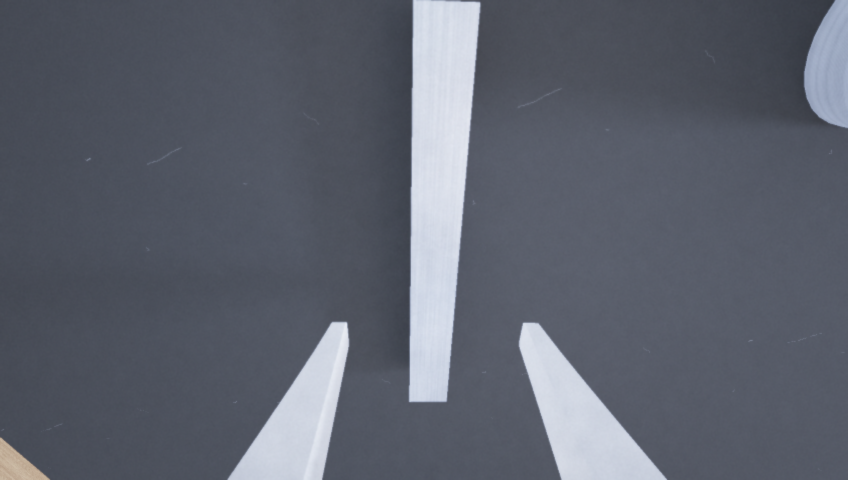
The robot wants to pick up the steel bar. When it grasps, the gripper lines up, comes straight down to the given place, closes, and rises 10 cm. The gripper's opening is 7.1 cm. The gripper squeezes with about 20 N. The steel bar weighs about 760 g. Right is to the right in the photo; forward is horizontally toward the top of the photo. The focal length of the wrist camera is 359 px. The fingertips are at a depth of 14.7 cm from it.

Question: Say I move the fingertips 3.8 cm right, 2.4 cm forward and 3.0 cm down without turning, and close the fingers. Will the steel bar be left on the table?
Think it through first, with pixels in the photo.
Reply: Open fingertips: [438, 244] and [594, 246]
Their height above the table: 1.7 cm
Way in: a finger hits the steel bar at [439, 265].
Answer: Yes.
